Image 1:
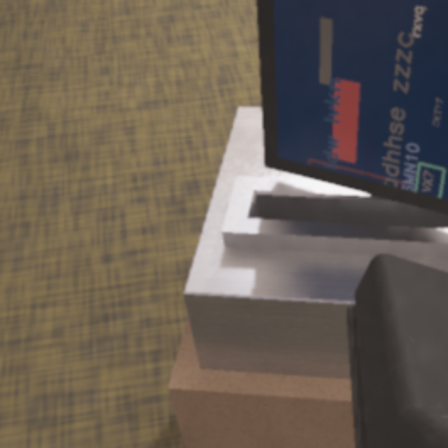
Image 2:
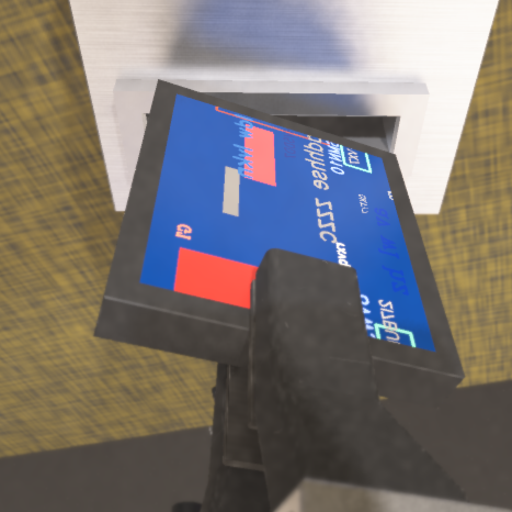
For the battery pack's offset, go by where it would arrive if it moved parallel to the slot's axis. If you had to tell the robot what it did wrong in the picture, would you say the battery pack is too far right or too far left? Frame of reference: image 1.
I'd say it's too far right.

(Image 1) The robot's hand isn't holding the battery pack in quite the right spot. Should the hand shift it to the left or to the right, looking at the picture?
It should shift it to the left.

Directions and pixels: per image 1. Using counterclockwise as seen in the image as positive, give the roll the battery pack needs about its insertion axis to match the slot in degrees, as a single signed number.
19

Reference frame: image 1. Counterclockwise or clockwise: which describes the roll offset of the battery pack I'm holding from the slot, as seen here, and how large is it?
Clockwise, 19°.

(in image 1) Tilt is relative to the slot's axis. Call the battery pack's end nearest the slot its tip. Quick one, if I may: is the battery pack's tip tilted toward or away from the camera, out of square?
Toward

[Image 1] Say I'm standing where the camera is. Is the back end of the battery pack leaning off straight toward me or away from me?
Away

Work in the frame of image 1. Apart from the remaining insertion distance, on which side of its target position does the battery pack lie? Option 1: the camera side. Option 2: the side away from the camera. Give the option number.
2
